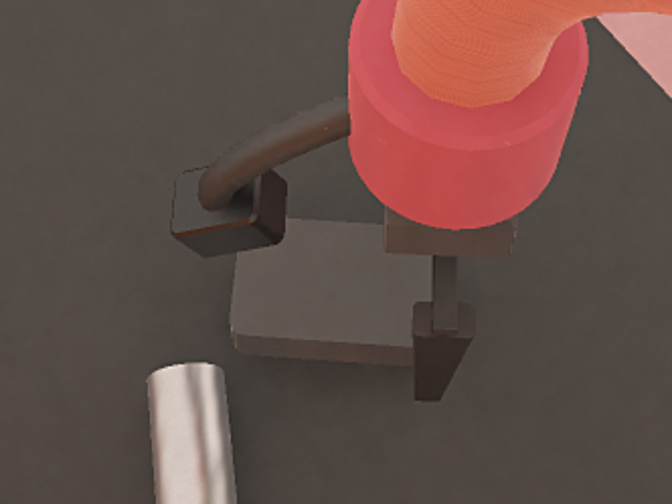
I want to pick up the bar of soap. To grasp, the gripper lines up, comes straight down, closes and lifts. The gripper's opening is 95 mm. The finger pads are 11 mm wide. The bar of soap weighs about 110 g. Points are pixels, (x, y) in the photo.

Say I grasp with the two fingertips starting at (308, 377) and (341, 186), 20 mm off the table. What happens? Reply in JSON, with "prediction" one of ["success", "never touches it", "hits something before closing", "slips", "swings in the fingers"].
{"prediction": "success"}
